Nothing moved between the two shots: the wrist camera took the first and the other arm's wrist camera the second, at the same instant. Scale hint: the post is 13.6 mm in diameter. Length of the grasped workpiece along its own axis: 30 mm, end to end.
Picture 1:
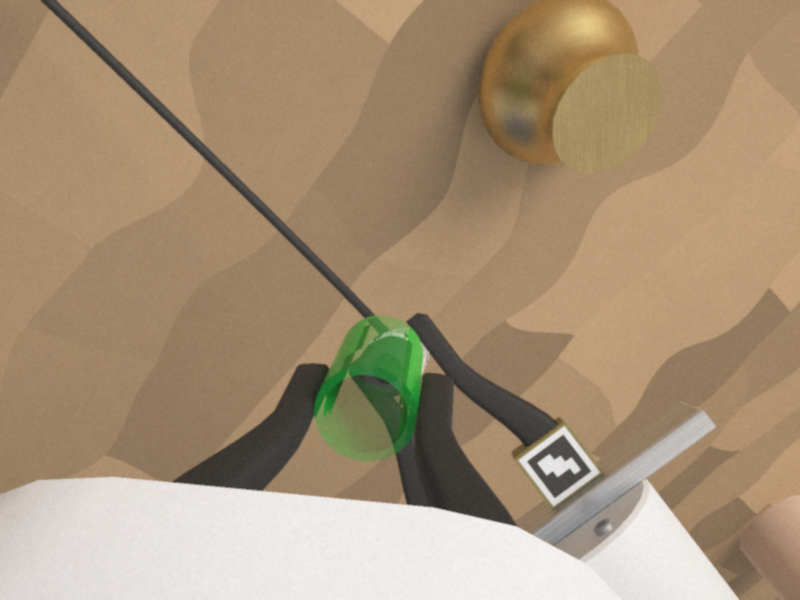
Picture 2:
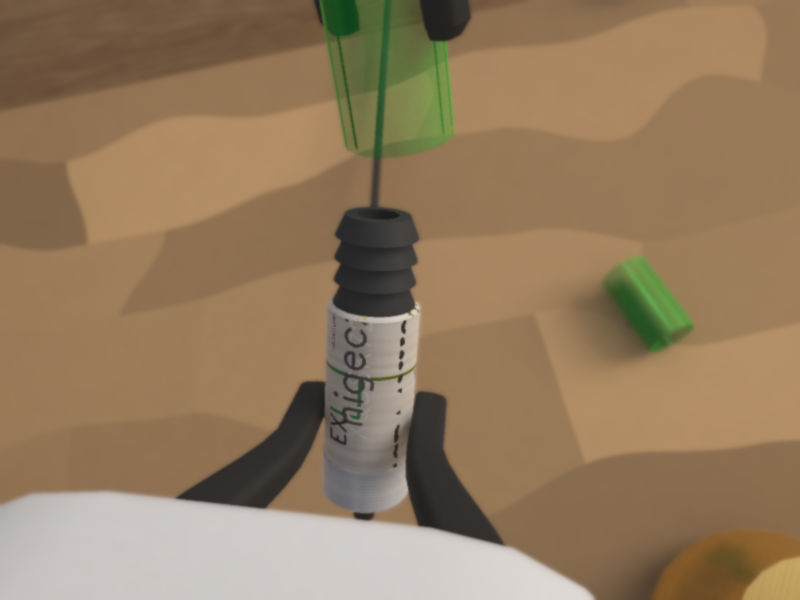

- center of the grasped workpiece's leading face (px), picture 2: (399, 138)
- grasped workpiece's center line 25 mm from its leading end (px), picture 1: (368, 403)
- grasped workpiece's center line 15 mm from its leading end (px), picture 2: (386, 38)
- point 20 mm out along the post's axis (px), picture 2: (384, 81)
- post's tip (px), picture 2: (378, 214)
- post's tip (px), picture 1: (386, 368)
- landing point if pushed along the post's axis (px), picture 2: (395, 211)
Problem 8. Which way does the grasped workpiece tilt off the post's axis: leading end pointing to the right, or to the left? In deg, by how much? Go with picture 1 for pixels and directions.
0°
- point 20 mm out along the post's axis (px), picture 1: (377, 377)
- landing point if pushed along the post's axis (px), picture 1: (386, 351)
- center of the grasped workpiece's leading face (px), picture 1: (381, 354)
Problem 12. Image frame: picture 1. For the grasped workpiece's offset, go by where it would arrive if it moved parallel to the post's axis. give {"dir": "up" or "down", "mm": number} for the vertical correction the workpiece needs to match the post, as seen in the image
{"dir": "down", "mm": 3.9}
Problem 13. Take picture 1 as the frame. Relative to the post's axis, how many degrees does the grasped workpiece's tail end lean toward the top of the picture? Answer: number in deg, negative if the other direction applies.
-16
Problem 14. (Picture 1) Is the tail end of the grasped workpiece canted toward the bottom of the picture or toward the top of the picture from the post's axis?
down
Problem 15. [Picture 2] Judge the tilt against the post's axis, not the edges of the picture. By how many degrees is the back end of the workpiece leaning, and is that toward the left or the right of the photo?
11°, toward the left.
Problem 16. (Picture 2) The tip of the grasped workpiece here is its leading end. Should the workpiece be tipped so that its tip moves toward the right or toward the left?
Its tip should move toward the left.
